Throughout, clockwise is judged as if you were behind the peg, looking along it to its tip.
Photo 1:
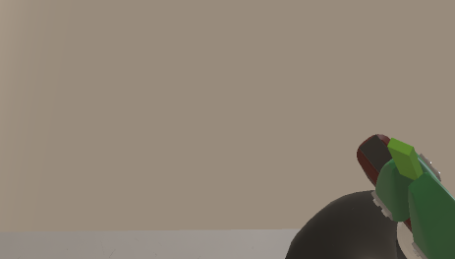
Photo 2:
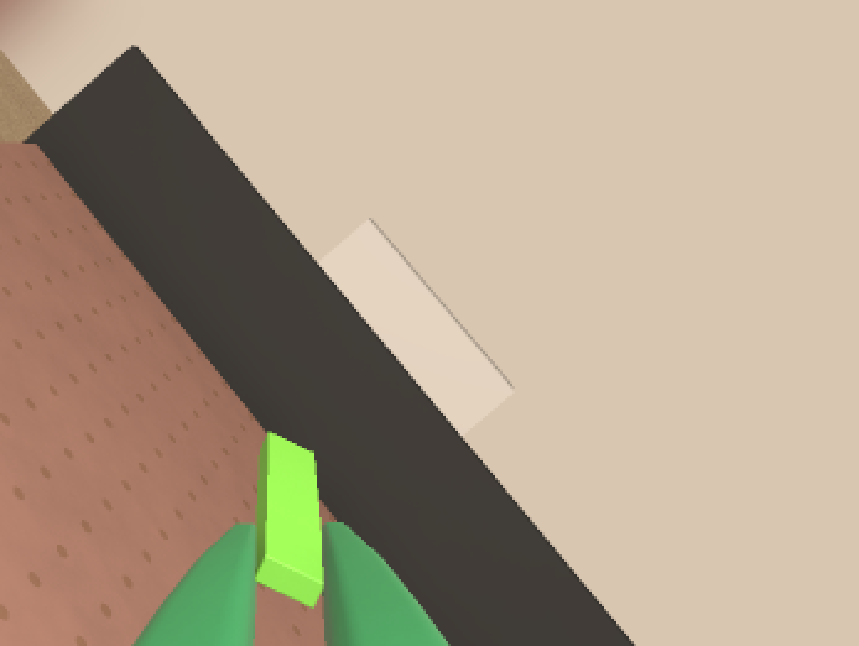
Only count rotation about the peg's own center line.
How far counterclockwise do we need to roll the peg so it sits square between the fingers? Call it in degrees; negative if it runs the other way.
27
